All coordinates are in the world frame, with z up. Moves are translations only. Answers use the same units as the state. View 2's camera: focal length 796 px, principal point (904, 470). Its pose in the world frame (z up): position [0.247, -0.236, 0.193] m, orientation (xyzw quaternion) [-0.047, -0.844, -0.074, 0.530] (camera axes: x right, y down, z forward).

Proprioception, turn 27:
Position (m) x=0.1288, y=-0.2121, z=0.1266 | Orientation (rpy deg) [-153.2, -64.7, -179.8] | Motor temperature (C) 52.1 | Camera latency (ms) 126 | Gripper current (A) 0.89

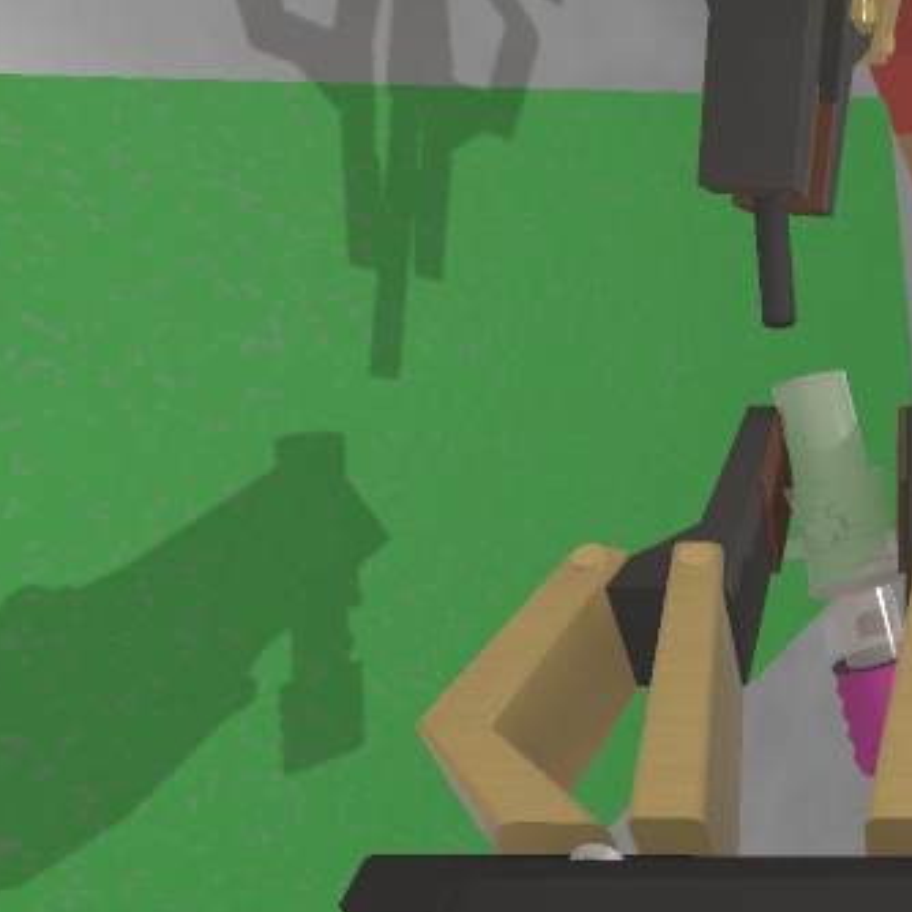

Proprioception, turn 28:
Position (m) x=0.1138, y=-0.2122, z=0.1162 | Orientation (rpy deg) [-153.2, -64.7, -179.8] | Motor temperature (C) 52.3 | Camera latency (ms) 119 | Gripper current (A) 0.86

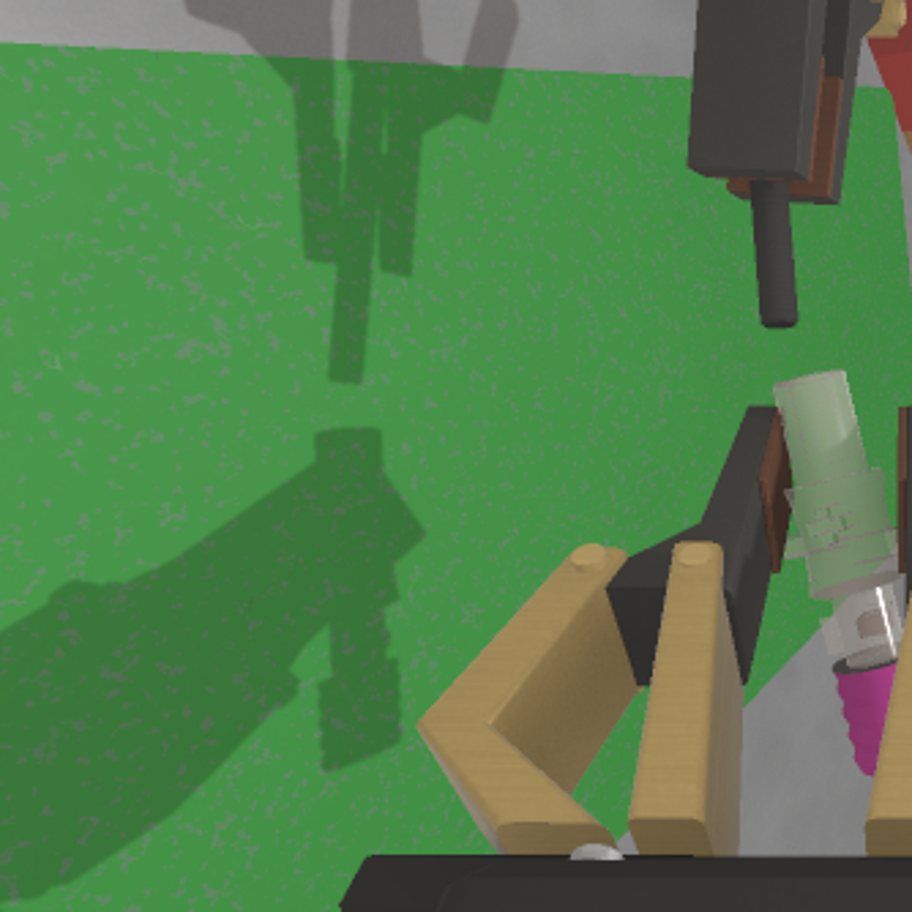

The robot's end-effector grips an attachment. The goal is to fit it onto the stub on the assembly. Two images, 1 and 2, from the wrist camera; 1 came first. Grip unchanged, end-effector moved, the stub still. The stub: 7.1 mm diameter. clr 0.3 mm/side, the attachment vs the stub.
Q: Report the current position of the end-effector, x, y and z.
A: x=0.1138, y=-0.2122, z=0.1162

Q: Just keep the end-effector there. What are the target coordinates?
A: x=0.1138, y=-0.2122, z=0.1162

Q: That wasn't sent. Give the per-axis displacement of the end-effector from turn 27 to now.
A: x=-0.0150, y=-0.0001, z=-0.0104
